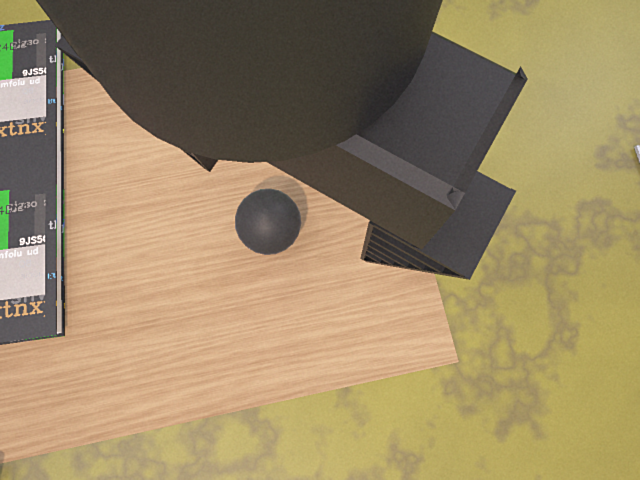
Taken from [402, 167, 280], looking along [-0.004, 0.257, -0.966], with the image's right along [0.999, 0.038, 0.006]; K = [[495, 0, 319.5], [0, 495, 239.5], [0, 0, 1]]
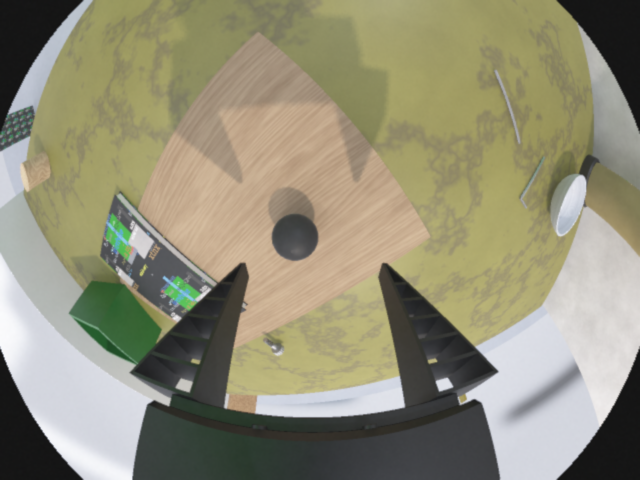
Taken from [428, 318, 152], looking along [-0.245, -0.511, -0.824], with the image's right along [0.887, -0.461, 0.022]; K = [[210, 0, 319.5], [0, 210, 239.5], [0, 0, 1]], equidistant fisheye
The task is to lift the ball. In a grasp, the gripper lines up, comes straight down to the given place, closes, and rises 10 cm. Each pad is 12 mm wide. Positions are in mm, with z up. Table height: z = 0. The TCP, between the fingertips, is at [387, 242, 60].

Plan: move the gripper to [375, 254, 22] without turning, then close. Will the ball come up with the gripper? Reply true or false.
true

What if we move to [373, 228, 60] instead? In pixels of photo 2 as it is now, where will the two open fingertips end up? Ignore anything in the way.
[245, 290] and [366, 291]

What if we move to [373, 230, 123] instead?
[220, 375] and [385, 378]

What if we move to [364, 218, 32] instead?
[253, 275] and [353, 276]

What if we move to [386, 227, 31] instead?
[268, 257] and [375, 257]

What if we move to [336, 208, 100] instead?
[216, 360] and [332, 368]

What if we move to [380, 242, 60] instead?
[240, 273] and [370, 274]

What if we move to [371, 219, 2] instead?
[266, 249] and [356, 249]

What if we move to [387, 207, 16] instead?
[285, 262] and [379, 262]
